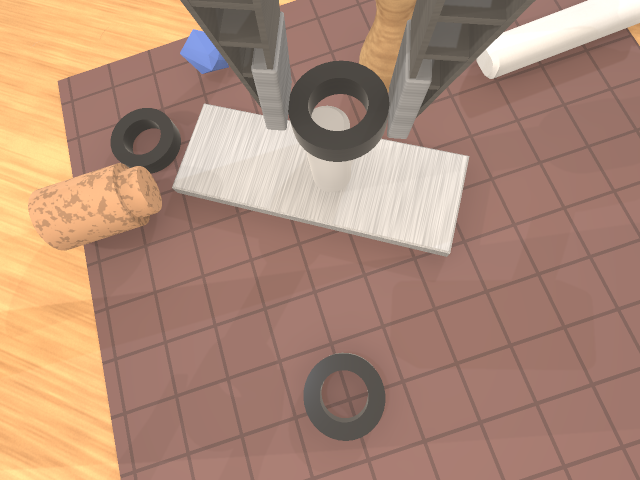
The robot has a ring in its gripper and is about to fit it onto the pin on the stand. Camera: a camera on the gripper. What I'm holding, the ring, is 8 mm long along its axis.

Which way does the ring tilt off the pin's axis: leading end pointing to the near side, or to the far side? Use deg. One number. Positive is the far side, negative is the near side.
0.0
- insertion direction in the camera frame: [0.09, 0.25, 0.96]
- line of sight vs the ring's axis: 32.0 degrees
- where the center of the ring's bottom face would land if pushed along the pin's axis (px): (339, 123)
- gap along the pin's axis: 0.30 cm
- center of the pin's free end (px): (325, 124)
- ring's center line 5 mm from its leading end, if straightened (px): (338, 110)
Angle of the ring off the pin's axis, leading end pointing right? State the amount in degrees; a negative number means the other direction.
0.0
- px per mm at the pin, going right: 2.9
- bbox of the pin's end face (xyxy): [306, 107, 344, 141]
